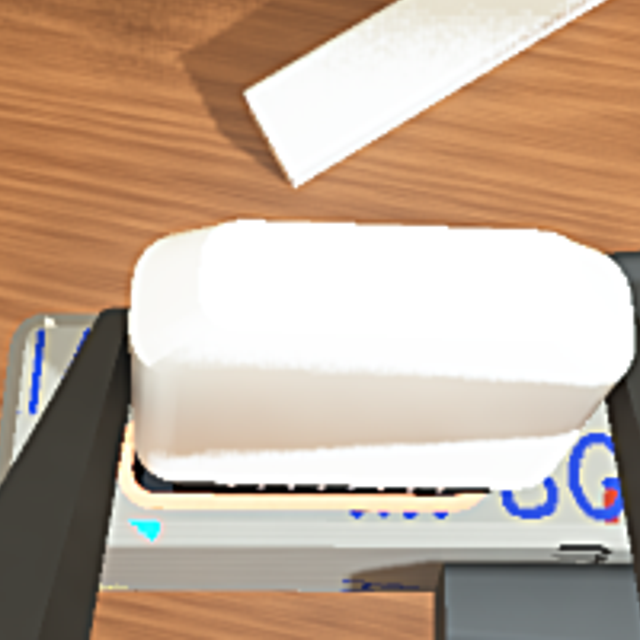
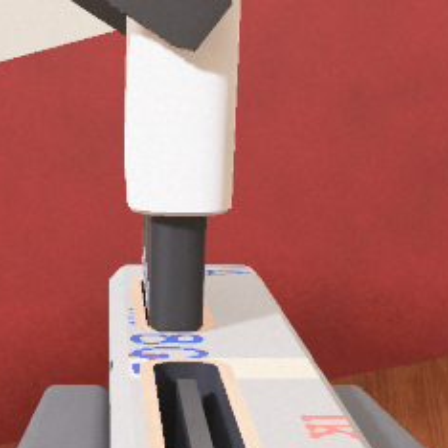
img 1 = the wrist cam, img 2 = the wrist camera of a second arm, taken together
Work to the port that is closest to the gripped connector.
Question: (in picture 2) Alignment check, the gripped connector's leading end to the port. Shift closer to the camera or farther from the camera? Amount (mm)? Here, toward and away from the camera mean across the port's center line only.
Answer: Farther, 3 mm
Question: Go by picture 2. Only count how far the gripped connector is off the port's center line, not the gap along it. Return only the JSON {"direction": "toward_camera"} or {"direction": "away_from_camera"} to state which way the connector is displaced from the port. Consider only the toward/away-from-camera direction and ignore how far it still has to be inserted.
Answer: {"direction": "toward_camera"}
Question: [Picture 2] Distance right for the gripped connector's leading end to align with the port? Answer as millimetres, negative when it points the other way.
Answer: 0
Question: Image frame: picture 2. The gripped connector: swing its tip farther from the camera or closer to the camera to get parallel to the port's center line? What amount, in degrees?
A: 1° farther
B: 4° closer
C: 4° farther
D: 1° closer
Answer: B
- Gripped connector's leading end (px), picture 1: (335,457)
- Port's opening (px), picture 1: (305,459)
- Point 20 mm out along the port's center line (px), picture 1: (307,398)
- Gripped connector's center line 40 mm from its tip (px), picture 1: (383,312)
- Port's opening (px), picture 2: (169,301)
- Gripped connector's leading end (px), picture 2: (170,296)
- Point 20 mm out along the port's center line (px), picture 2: (172,116)
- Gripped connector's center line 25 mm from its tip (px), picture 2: (176,57)
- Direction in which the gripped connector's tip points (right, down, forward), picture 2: [-0.01, 0.93, 0.37]
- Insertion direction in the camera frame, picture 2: [0.00, 0.95, 0.31]
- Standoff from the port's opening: 1 mm
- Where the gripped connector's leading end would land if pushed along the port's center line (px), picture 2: (169,306)
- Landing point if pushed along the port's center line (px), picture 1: (334,460)
